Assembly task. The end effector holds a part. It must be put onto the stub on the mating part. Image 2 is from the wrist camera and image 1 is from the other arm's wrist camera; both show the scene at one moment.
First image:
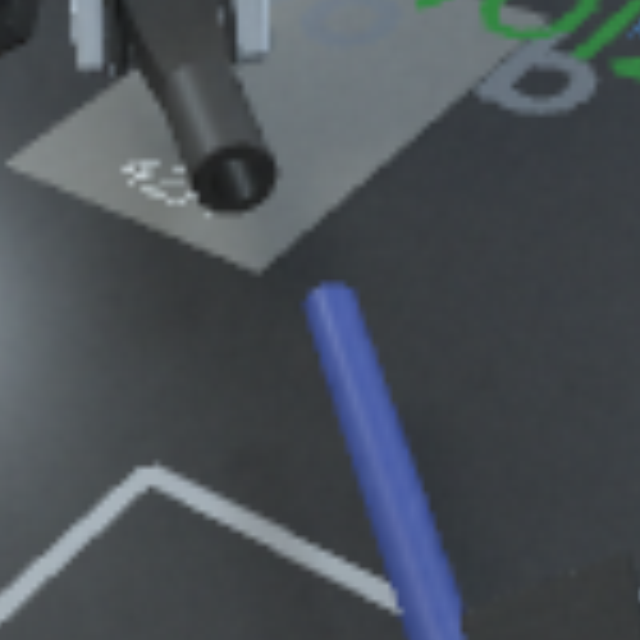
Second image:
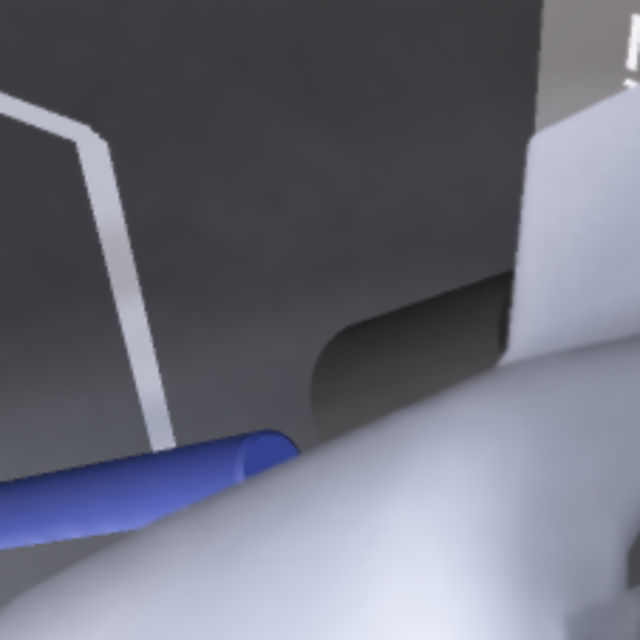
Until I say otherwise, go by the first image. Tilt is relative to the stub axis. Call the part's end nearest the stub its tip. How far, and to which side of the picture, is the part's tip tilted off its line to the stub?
3° to the right

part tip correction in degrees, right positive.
-3

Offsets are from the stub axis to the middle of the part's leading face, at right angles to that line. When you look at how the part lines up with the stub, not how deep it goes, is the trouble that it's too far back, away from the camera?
No

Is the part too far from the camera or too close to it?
Too close to the camera, by 4 mm.

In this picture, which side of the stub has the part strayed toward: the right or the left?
It has strayed toward the left.
